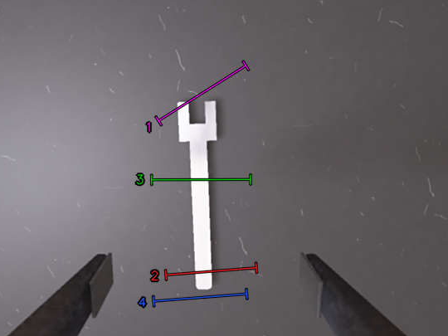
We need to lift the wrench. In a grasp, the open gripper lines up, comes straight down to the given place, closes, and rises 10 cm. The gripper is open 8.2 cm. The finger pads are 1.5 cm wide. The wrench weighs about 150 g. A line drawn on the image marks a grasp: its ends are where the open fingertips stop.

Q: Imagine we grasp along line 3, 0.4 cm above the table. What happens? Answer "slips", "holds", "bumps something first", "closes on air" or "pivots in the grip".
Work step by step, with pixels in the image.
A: Open fingertips: [151, 179] and [250, 179]
Way in: clear.
The fingers overlap it by 0.4 cm from their tips.
Width at the pads: 1.3 cm
Once gripped, the pads press on it head-on.
Weight: about 150 g
Center of mass: [200, 190], 0.9 cm horizontally from the middle of where it's gripped
The pads can hold that.
Answer: holds
